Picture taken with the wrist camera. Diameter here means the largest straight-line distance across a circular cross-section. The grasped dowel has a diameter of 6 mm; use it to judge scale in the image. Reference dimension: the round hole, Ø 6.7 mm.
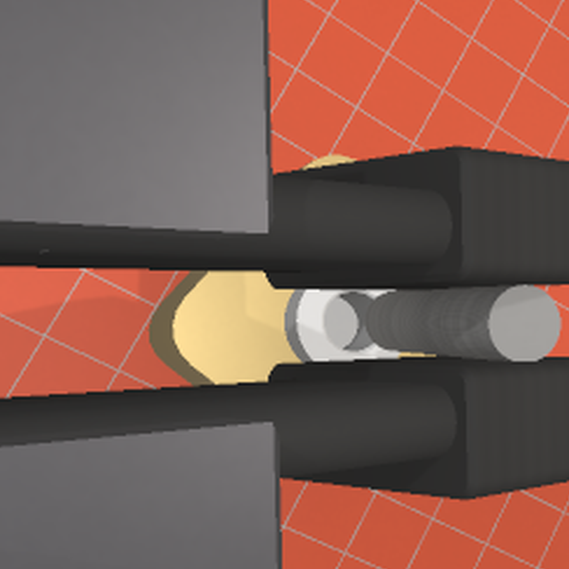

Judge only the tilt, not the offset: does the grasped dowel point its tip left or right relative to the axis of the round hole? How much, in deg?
Left, 1°
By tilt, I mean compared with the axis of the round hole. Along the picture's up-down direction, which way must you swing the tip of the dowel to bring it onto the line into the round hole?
Downward
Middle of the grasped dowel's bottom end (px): (394, 321)
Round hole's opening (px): (354, 321)
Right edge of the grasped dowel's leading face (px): (424, 321)
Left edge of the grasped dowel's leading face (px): (365, 320)
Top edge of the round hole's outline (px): (354, 291)
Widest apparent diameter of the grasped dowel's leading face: 60 px
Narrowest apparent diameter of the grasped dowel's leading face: 59 px
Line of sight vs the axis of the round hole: 15°
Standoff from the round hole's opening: 18 mm
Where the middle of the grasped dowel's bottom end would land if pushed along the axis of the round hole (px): (346, 325)
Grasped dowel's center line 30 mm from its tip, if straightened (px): (510, 311)
